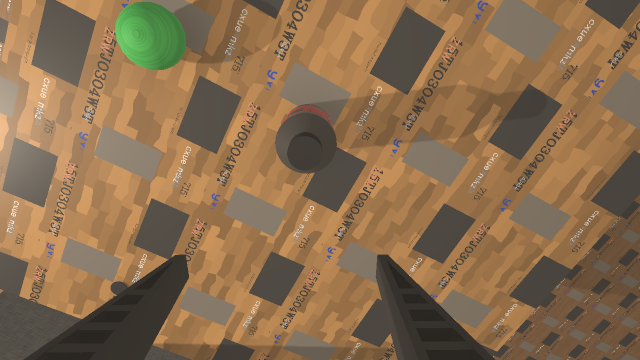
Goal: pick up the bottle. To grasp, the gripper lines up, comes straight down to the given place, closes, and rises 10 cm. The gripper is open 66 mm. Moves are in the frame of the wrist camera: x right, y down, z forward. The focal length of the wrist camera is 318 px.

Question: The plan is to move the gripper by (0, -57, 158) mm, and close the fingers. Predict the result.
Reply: It's held firmly, and lifts cleanly.

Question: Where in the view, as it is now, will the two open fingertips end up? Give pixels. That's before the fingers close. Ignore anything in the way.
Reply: (265, 147) and (343, 147)
